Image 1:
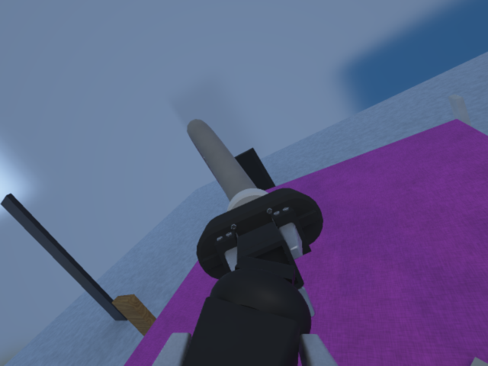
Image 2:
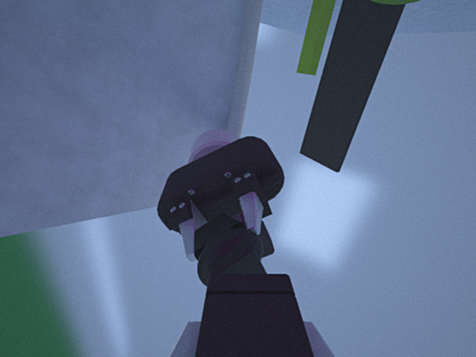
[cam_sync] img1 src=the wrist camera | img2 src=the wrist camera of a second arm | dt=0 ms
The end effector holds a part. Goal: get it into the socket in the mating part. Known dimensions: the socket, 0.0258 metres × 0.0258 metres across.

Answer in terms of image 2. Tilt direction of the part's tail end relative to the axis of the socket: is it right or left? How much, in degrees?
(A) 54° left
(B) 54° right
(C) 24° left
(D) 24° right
C
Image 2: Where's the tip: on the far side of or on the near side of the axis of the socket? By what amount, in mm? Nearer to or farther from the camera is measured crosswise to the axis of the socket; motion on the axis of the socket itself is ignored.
far side, 9.4 mm
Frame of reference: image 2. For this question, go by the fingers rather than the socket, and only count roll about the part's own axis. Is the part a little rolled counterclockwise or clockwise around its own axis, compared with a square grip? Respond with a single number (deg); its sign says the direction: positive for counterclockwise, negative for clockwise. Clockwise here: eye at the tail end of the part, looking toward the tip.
3
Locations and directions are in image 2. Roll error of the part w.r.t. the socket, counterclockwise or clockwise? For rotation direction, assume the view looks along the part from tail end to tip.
clockwise
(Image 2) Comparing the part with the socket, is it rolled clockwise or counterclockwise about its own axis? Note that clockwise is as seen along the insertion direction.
clockwise
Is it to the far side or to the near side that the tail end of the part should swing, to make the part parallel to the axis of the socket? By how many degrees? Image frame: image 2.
far side, 2°
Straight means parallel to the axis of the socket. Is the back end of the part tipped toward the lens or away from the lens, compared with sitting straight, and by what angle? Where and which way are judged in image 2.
Toward the lens, 2°
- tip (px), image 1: (267, 282)
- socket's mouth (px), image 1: (270, 272)
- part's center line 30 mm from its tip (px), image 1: (247, 336)
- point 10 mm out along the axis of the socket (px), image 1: (273, 281)
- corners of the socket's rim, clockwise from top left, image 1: (242, 262), (281, 245), (298, 282), (259, 300)
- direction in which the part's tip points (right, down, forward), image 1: [0.35, -0.25, 0.90]
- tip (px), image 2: (243, 277)
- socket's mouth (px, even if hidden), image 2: (248, 305)
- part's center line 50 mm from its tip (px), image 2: (214, 230)
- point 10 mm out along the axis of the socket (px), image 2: (247, 286)
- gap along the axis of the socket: 25.1 mm
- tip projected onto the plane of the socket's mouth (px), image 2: (244, 322)
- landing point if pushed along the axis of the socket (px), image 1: (262, 260)
